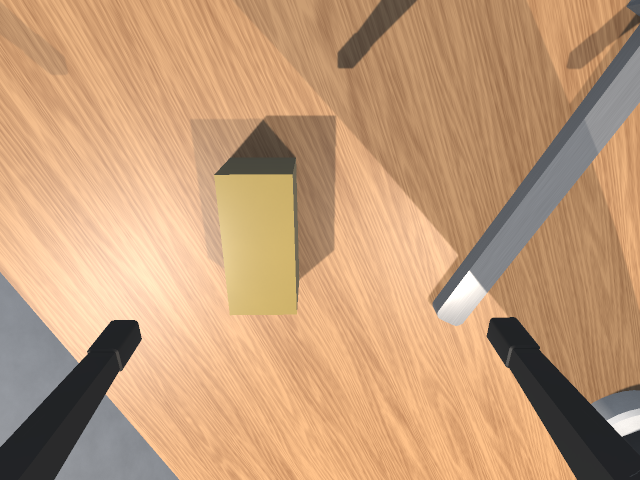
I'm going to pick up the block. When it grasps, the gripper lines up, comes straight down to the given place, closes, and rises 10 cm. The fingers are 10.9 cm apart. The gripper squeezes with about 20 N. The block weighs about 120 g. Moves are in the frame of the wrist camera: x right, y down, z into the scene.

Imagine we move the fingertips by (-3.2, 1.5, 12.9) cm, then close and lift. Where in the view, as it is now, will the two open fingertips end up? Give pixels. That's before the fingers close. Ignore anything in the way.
(182, 307) and (352, 306)

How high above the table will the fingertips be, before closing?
2.0 cm

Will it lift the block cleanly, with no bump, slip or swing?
No
